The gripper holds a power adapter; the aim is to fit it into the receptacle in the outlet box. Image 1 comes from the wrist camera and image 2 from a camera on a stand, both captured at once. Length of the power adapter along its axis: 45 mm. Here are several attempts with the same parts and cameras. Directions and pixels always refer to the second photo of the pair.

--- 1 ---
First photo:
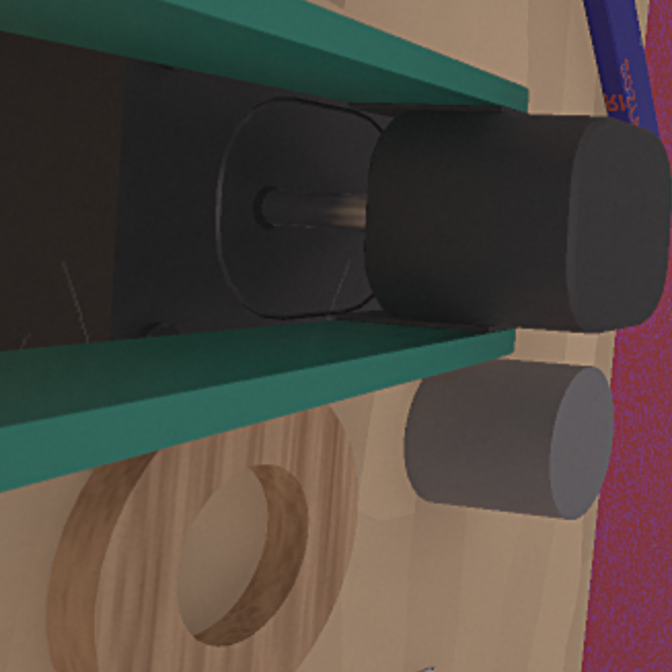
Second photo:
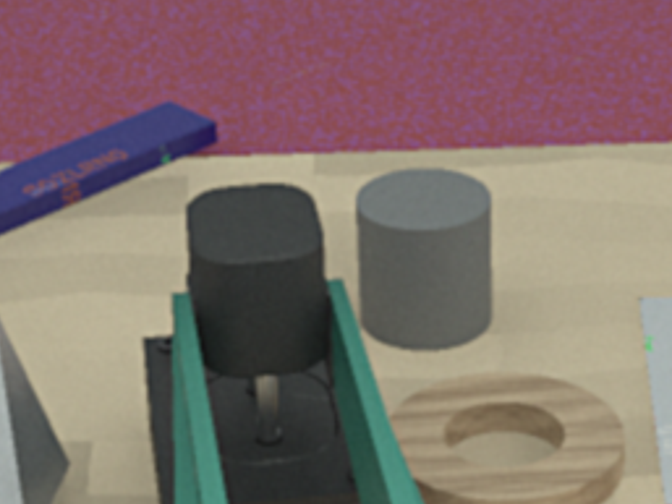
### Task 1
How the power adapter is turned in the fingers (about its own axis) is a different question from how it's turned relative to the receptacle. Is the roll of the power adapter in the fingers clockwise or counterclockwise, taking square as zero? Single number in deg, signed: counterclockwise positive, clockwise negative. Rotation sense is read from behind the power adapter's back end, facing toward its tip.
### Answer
0

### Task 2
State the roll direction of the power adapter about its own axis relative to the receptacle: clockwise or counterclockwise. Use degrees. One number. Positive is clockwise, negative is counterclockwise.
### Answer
0

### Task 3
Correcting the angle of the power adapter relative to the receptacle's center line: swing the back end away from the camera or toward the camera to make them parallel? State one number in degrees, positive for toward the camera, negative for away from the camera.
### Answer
0

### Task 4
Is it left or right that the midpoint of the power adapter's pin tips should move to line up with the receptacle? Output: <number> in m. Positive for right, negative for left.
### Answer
0.0001

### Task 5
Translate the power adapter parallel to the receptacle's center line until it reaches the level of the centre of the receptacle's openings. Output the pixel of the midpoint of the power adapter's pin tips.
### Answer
[263, 414]

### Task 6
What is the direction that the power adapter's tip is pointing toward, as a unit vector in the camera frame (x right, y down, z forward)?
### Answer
[0.05, 0.90, 0.43]

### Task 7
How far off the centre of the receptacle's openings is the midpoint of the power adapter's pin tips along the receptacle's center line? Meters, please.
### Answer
0.0002 m

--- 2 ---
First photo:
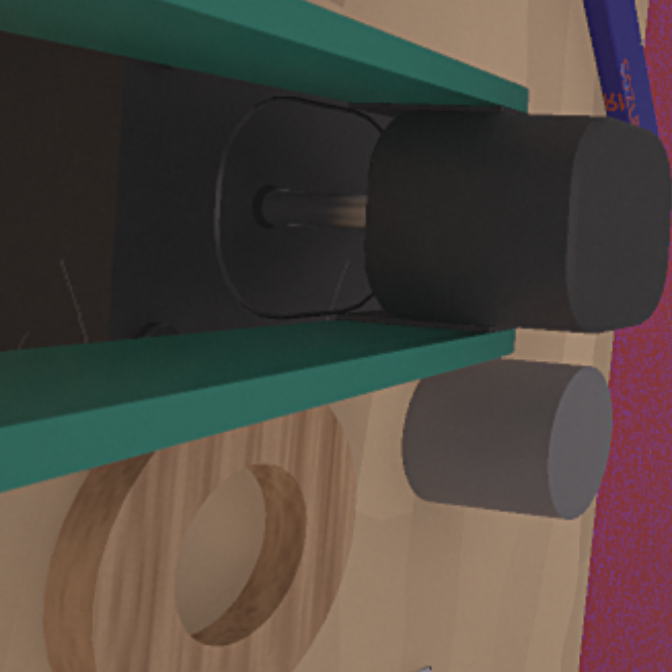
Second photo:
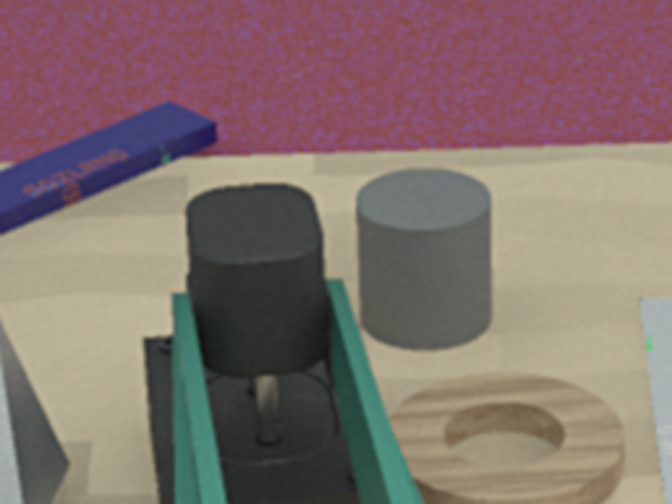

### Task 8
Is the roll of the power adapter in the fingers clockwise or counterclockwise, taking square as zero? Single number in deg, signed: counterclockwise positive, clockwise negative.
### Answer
0

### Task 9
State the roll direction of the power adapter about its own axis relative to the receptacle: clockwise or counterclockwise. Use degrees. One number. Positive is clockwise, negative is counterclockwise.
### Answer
0

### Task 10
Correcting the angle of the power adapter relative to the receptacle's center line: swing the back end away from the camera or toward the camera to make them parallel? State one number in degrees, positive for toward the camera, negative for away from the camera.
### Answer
0

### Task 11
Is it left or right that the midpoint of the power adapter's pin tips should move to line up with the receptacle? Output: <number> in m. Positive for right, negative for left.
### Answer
0.0000

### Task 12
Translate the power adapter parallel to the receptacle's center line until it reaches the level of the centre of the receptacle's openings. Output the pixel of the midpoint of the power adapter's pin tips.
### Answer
[263, 413]

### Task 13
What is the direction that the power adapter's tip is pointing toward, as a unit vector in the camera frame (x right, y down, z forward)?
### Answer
[0.05, 0.90, 0.43]

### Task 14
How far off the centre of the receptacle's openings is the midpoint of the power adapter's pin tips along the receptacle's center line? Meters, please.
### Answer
0.0002 m

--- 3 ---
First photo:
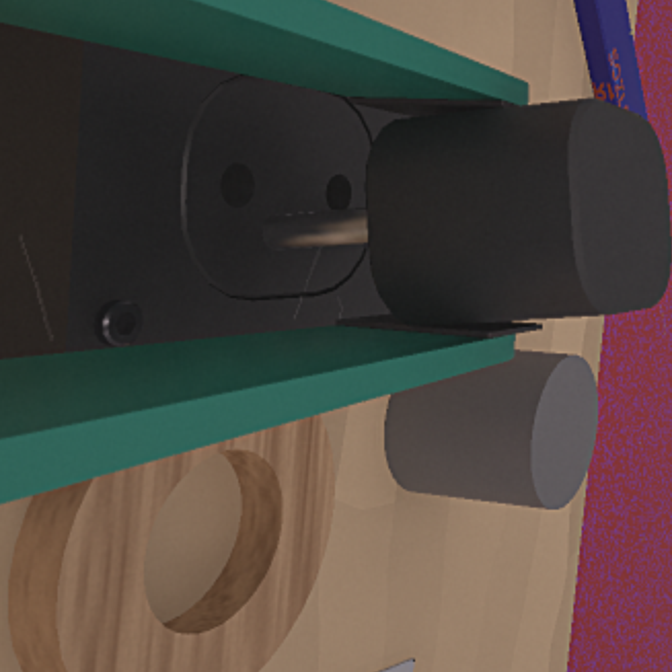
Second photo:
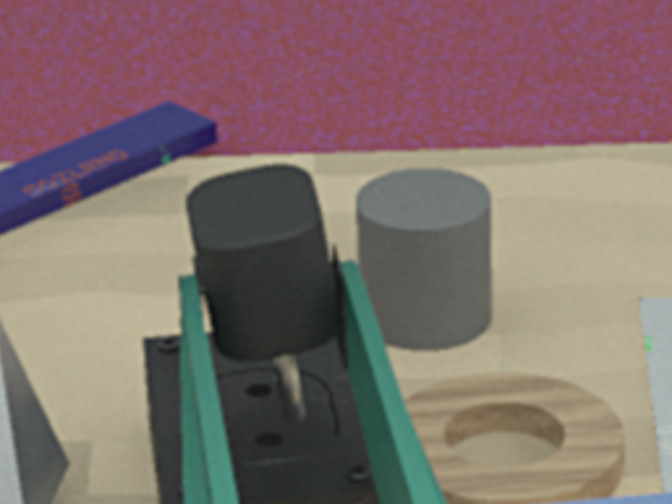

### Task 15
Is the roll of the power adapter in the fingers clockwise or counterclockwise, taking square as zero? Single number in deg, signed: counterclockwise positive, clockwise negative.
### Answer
0

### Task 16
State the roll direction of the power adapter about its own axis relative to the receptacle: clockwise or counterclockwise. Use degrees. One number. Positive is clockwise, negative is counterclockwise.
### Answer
0

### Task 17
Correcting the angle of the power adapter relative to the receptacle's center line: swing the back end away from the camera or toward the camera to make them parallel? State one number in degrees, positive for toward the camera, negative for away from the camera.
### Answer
0

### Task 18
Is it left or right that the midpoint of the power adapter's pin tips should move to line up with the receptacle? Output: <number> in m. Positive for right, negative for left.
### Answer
-0.0055

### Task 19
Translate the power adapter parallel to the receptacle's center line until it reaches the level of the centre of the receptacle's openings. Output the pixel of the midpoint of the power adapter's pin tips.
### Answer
[290, 404]

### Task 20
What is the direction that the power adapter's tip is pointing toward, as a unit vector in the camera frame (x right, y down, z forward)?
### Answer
[0.18, 0.88, 0.43]

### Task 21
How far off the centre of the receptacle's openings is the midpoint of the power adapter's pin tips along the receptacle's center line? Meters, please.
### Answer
0.0026 m

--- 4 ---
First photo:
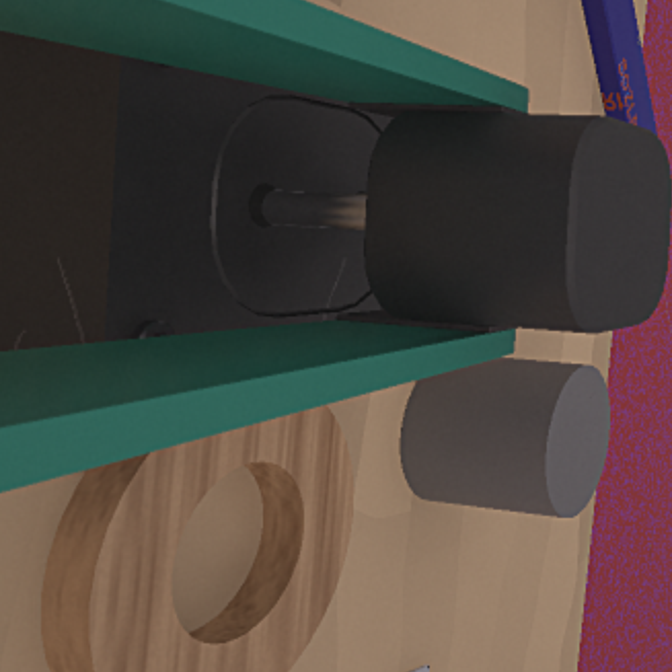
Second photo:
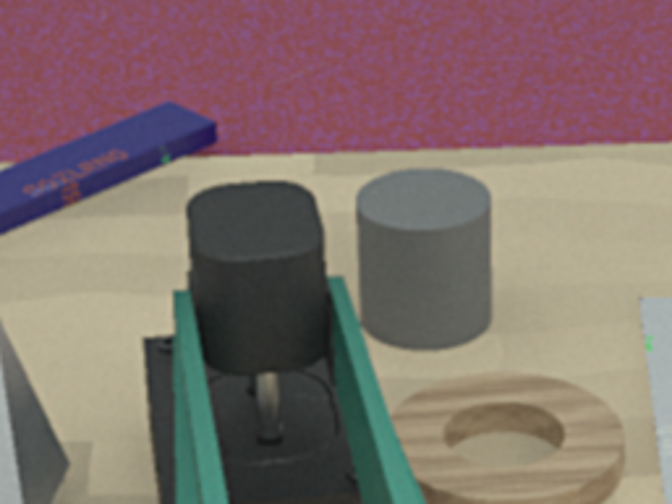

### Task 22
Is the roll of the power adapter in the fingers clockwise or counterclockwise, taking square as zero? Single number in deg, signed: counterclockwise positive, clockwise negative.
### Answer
0

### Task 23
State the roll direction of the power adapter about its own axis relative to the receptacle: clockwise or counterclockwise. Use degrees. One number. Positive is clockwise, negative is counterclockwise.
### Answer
0

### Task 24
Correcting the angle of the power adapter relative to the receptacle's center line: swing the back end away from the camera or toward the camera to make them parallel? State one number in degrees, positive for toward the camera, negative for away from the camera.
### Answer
0

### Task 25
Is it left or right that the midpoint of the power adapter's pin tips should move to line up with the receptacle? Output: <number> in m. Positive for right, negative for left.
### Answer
-0.0002

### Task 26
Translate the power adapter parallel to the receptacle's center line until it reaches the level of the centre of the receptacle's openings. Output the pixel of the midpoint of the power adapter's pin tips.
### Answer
[265, 413]

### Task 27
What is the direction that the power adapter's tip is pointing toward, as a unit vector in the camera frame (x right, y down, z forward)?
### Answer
[0.06, 0.90, 0.44]

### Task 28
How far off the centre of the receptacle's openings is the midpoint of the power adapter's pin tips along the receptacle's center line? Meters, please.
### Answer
0.0007 m

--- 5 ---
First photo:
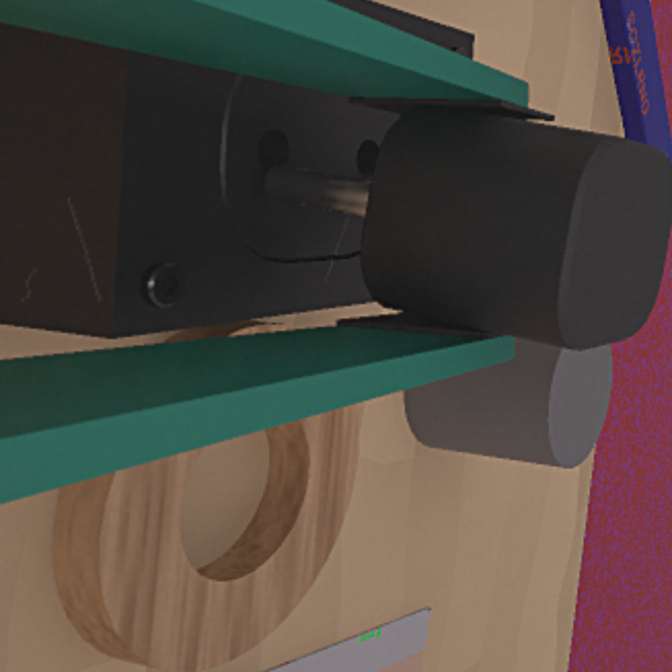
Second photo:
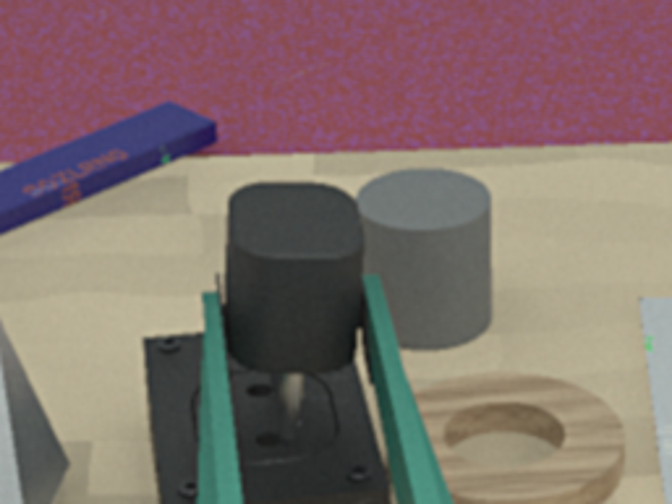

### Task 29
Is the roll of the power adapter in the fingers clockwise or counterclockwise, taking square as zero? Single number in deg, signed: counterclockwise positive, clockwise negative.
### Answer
0

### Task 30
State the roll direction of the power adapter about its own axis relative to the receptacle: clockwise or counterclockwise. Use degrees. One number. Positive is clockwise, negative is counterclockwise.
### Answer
2

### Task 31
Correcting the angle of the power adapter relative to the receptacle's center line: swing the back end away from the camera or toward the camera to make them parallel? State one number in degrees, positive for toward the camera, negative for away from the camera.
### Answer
0

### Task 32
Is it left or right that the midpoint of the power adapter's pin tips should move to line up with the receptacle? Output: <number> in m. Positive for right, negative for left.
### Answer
-0.0042

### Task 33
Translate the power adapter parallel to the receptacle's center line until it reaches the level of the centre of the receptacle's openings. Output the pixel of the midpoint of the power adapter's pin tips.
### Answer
[284, 412]

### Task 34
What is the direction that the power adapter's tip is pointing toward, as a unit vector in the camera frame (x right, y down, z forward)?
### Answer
[-0.04, 0.90, 0.43]

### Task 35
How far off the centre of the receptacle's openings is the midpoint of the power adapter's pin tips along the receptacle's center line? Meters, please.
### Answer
0.0003 m
